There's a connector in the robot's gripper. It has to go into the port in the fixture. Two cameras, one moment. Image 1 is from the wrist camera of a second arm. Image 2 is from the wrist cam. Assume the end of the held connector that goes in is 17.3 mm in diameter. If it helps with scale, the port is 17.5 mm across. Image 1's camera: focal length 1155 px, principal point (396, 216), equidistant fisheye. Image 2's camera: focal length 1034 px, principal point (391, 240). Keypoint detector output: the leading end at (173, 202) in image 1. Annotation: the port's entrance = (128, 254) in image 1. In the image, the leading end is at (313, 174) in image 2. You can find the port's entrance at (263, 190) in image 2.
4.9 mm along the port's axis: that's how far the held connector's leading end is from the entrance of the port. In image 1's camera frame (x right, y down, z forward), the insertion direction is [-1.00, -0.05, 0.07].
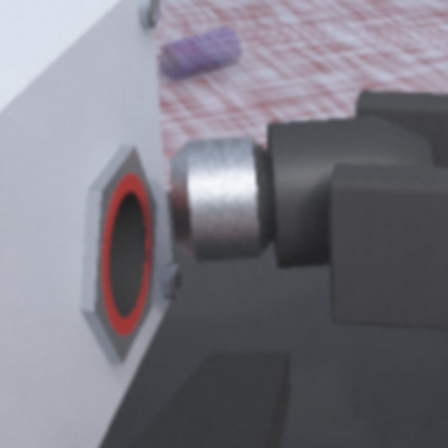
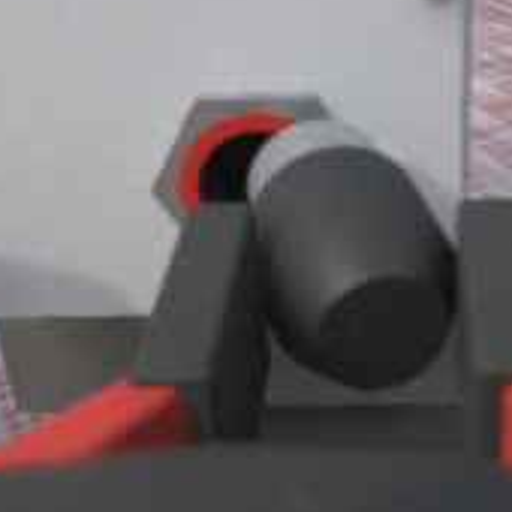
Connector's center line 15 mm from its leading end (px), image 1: (279, 195)
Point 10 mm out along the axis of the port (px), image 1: (198, 258)
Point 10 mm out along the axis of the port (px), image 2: (254, 227)
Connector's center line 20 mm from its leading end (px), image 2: (347, 253)
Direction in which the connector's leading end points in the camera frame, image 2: [-0.25, -0.49, 0.84]
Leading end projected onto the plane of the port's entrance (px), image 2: (316, 157)
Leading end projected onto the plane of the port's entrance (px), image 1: (140, 201)

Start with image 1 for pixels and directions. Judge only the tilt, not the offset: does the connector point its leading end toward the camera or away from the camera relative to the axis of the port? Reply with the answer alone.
Toward

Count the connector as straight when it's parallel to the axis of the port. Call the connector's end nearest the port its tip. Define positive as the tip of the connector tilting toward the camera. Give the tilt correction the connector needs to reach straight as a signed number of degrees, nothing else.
-13

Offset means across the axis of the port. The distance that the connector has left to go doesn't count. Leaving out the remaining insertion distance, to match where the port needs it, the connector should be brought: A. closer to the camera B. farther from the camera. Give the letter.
A

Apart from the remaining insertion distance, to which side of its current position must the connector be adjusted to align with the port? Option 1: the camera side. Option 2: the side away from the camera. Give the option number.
1

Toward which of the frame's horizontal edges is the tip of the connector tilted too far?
Toward the bottom edge

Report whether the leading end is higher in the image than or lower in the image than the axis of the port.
Higher

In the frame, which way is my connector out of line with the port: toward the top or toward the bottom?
top

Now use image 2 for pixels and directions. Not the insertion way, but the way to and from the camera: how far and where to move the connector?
6.3 mm farther from the camera

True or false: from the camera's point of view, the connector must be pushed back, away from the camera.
True

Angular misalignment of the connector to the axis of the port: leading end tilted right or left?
Left

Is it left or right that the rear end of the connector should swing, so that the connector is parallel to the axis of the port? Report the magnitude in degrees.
14° left

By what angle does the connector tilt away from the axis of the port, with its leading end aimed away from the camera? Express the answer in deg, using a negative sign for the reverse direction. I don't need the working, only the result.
4

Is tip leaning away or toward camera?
away
